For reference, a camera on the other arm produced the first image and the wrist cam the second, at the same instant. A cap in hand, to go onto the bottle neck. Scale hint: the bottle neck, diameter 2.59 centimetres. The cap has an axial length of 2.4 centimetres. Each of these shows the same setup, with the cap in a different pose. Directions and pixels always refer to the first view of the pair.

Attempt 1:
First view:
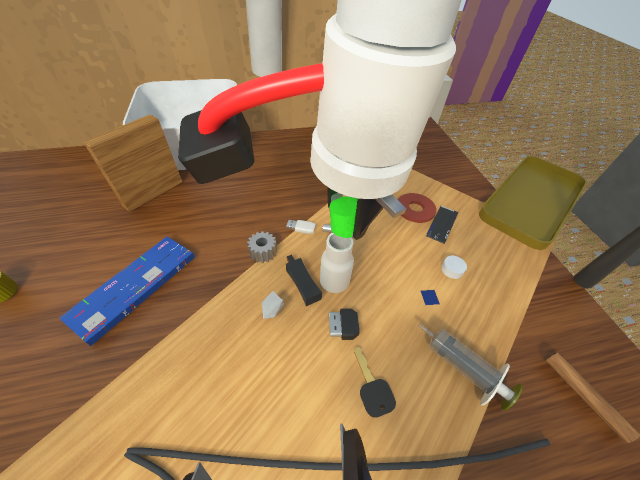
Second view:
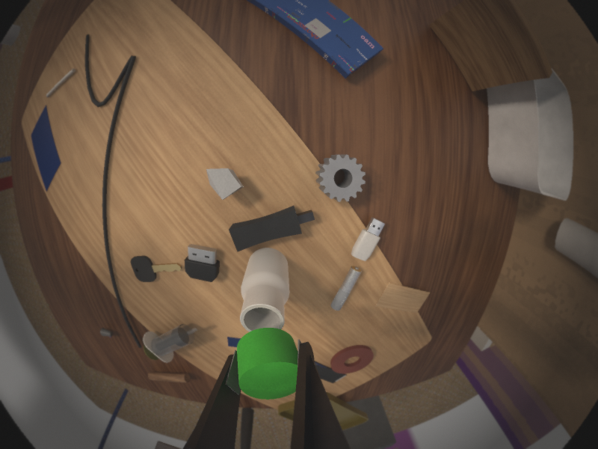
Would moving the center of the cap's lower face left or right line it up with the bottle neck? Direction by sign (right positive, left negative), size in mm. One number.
-5.1
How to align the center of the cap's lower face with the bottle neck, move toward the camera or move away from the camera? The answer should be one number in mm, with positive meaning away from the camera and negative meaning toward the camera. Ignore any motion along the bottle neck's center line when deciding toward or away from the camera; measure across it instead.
-4.6
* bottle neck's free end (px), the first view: [340, 240]
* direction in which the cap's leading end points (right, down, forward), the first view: [0.06, 0.76, 0.65]
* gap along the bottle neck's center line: 15.4 mm

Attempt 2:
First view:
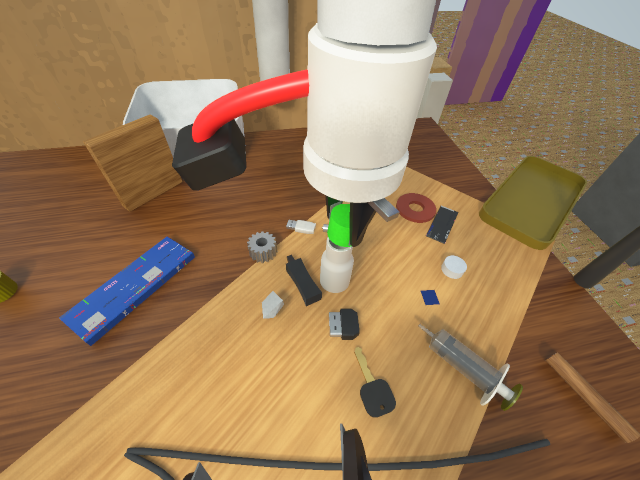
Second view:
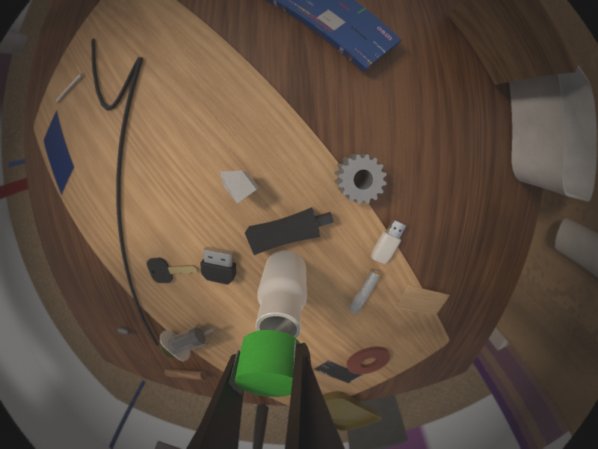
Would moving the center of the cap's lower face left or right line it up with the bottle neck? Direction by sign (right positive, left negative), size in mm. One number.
-2.6
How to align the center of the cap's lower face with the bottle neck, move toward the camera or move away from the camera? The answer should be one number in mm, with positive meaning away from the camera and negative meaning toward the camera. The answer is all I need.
1.7
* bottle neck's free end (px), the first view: [340, 240]
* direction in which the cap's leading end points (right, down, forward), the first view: [-0.13, 0.67, 0.73]
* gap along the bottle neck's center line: 11.8 mm

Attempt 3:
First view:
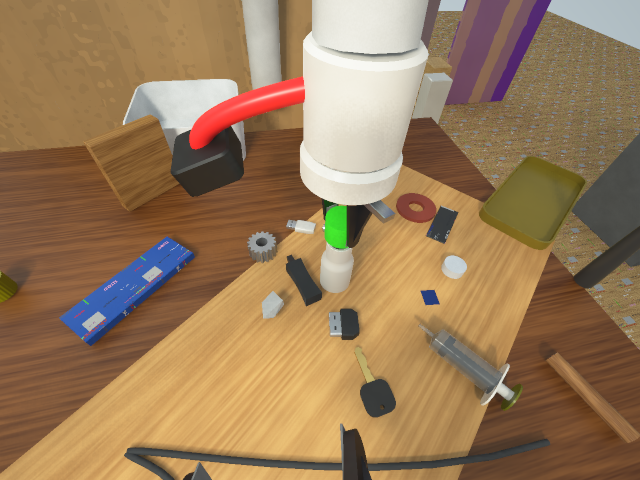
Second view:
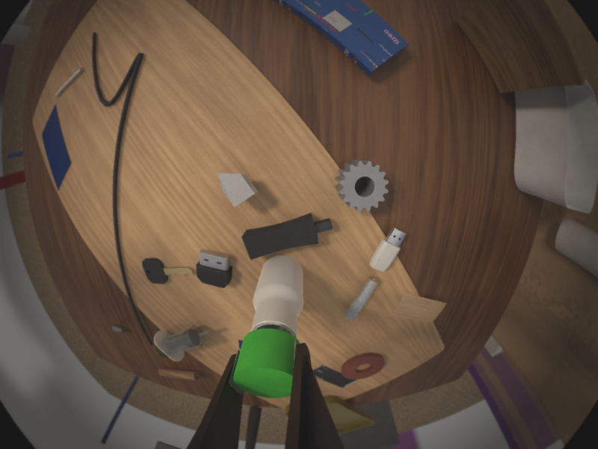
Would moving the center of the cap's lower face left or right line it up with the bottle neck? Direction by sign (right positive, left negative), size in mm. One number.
0.0
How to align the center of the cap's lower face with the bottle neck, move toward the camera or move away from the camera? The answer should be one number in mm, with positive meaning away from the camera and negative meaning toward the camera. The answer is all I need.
0.0
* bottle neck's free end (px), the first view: [340, 240]
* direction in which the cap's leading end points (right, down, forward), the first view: [-0.04, 0.64, 0.76]
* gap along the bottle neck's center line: 7.5 mm
